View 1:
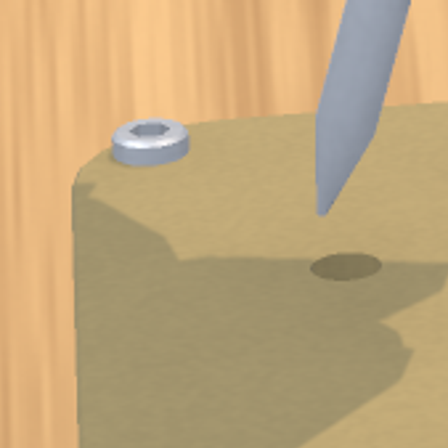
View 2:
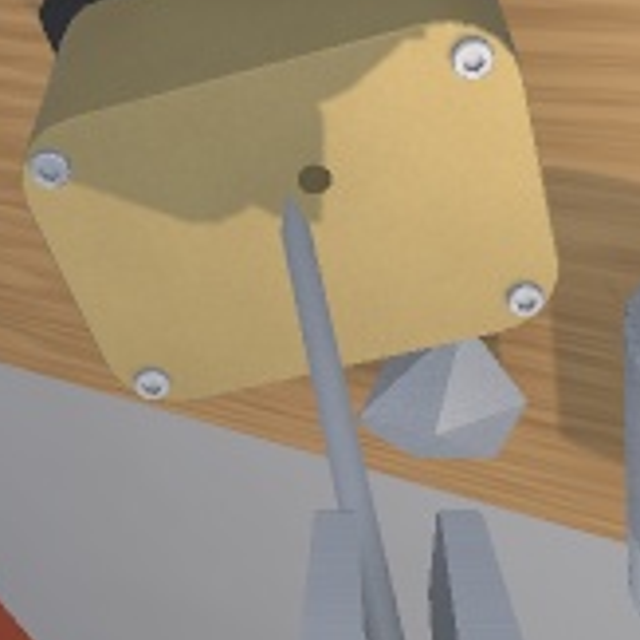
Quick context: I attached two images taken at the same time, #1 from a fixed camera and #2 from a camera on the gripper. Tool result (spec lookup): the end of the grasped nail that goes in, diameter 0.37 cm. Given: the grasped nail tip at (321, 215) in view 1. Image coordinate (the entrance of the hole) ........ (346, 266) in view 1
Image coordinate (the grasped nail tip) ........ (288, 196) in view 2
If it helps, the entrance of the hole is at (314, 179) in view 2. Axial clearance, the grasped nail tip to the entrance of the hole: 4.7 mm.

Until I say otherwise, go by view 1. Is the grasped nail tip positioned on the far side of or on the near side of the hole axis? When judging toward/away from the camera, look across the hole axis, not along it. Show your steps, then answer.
View 1: leading end at (321, 215), hole at (346, 266)
View 2: leading end at (288, 196), hole at (314, 179)
Let g be the gap along the axis, d the offset away from view 1's camera, and s the offset to the right in view 1
s ≈ -1.3 mm
In view 1 it looks 3.1 mm out along the axis: 0.92 g + 0.38 d = 3.1
In view 2 it looks -3.4 mm across the axis (right is positive): 0.98 d + 0.19 s = -3.4
Solving: g = 4.7 mm, d = -3.2 mm
Answer: Near side

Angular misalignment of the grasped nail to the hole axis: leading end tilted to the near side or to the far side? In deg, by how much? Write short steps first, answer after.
If it were straight, the grasped nail would be seen about 68° from end-on
It's seen about 75° from end-on
Its tail end leans 75 - 68 = 7° to the far side, so its leading end points to the near side
Answer: 7° to the near side

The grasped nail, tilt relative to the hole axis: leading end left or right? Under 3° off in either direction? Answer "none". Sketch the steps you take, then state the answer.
Leading end at (321, 215)
10 mm back along its center line: (364, 54)
If it were straight, that would be at (311, 54)
The difference has a component of 52.6 px right
At about 17.02 px/mm, that's 52.6 / 17.02 = 3.1 mm
Its tail end leans asin(3.1 / 10) = 18° that way, so its leading end points left
Answer: Left
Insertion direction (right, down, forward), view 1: [0.06, 0.85, 0.52]
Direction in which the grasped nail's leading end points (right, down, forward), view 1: [-0.25, 0.88, 0.41]
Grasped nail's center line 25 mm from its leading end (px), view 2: (324, 363)
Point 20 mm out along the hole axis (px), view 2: (317, 273)
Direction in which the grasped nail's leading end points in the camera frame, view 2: [-0.16, -0.80, 0.58]
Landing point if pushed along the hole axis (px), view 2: (288, 175)
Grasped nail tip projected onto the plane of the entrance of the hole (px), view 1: (325, 288)

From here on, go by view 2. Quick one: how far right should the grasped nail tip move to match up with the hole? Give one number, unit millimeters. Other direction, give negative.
3.4
